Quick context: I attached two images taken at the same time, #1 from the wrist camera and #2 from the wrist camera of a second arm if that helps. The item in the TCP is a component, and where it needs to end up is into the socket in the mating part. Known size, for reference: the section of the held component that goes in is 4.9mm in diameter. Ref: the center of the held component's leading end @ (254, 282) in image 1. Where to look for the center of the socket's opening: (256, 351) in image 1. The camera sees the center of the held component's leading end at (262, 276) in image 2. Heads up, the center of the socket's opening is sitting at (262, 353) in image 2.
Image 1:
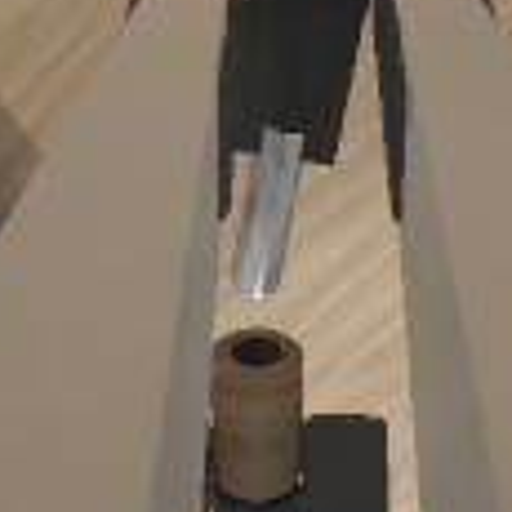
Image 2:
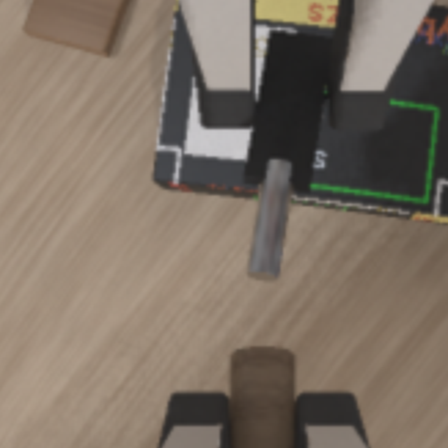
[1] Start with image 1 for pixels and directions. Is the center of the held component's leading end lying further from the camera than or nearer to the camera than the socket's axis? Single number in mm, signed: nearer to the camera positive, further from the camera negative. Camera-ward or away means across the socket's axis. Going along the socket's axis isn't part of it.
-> 3.6

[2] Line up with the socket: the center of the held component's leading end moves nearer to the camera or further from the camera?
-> further

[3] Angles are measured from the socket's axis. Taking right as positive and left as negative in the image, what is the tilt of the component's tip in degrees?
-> -8.9°

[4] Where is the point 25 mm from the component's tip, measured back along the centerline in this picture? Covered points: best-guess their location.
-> (298, 49)

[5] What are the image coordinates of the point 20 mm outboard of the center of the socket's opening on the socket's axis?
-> (256, 179)

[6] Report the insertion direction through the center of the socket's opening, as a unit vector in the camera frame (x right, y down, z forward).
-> [-0.02, 0.92, 0.38]

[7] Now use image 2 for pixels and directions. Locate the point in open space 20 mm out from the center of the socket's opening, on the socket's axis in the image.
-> (262, 225)

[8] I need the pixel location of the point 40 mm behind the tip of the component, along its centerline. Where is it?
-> (300, 41)

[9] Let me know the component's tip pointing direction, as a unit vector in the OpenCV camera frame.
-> [-0.15, 0.98, -0.12]

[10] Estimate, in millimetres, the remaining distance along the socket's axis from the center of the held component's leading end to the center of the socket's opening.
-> 10.7 mm

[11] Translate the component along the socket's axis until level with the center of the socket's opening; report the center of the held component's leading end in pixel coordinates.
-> (262, 347)

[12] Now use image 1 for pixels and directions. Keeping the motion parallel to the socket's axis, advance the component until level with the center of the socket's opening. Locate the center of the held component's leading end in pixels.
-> (255, 372)

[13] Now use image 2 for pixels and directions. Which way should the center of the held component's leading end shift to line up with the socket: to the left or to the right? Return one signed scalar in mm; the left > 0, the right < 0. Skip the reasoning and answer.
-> 0.0
